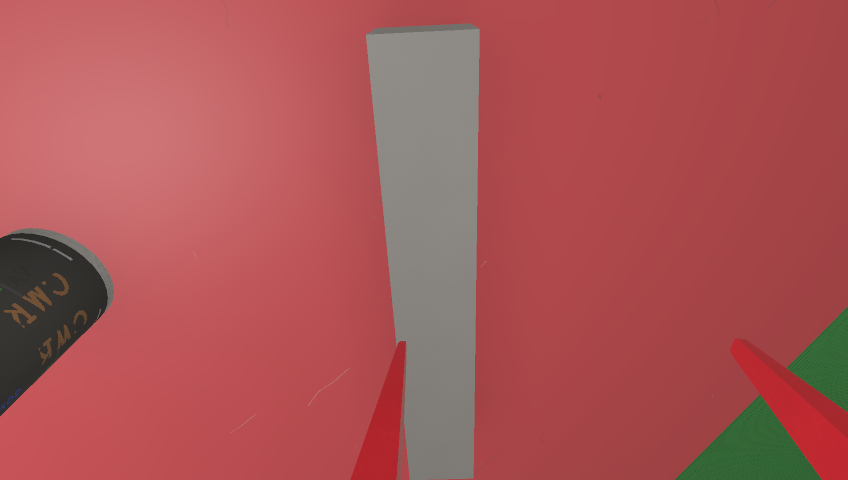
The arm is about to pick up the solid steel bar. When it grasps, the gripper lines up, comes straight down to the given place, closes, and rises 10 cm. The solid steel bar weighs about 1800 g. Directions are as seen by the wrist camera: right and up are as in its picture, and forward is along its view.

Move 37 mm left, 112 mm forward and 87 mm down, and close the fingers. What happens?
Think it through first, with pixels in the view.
Open fingertips: (348, 454) and (525, 453)
Their height above the table: 17 mm
Way in: clear.
The fingers overlap it by 14 mm from their tips.
Width at the pads: 33 mm
Once gripped, the pads press on it head-on.
Weight: about 1800 g
Center of mass: (434, 296), 107 mm horizontally from the middle of where it's gripped
That's more twist than the pads can resist.
Answer: It swings in the fingers, since they grip too far from its center of mass.

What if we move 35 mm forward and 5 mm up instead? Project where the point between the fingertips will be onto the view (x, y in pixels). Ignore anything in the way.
(538, 309)
